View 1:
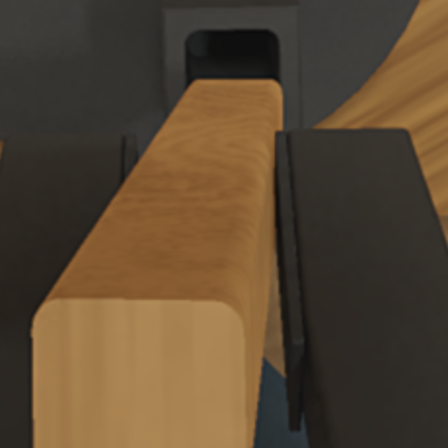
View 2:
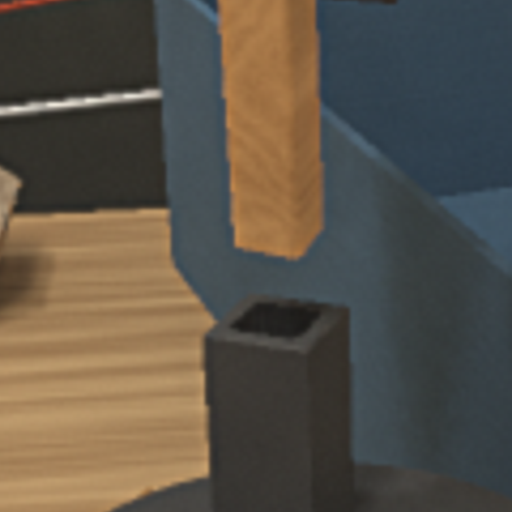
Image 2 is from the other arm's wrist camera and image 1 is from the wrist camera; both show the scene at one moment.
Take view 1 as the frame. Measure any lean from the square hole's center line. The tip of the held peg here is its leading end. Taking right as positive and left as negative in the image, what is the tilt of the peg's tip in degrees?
4°

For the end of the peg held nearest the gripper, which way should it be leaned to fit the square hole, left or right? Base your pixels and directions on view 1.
right

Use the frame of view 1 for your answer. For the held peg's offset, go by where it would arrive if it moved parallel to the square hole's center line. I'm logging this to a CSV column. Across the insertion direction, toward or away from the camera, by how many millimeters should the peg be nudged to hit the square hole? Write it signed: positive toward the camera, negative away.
1.7

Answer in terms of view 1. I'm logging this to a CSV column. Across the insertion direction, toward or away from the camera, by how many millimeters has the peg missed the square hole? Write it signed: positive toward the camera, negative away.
-1.7

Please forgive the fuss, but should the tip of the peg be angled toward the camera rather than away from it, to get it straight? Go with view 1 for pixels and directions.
Yes
